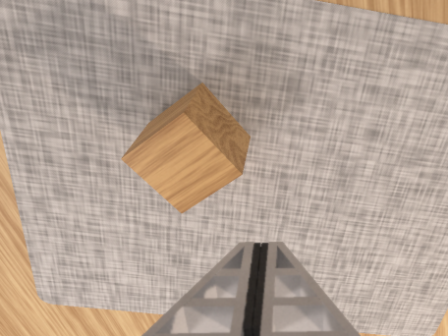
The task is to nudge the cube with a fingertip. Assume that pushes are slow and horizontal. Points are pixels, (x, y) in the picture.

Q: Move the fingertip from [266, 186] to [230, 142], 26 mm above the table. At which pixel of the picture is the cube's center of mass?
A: [192, 146]

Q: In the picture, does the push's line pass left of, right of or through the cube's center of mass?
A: Right of it

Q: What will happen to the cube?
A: It slides, and turns counterclockwise by about 25° (seen from above).
